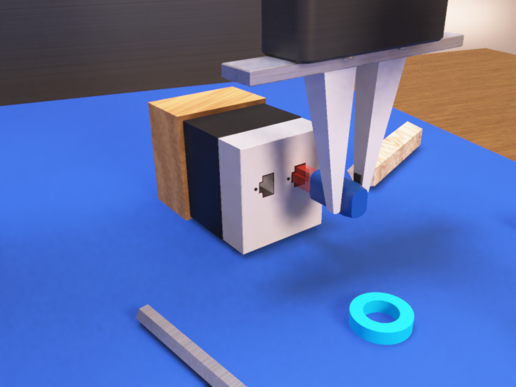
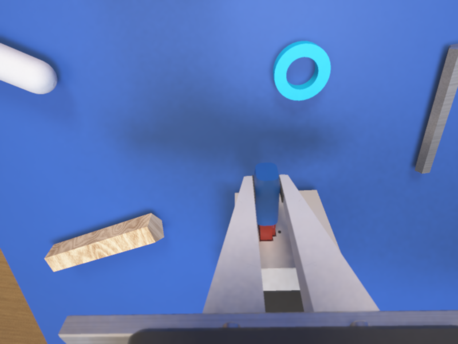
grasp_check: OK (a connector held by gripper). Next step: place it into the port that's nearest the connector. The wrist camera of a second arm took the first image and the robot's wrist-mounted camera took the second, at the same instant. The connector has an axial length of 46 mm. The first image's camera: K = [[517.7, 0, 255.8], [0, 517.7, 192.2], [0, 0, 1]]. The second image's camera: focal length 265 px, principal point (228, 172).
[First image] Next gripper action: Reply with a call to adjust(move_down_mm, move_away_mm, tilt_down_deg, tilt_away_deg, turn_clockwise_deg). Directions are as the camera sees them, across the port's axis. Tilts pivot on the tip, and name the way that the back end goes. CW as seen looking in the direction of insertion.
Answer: adjust(0.0, 0.0, 0, 0, 0)
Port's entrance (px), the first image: (299, 174)
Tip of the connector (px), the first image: (300, 175)
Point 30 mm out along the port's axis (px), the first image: (337, 192)
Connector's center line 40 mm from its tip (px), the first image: (351, 199)
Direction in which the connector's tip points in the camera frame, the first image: [-0.59, -0.34, 0.73]
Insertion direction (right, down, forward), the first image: [-0.59, -0.34, 0.73]
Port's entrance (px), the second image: (265, 232)
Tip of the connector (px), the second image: (265, 232)
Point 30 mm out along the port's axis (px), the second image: (266, 195)
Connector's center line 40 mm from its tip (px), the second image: (266, 180)
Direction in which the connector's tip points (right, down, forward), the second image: [0.07, 0.80, 0.59]
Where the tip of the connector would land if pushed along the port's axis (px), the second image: (265, 232)
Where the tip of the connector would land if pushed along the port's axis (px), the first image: (299, 175)
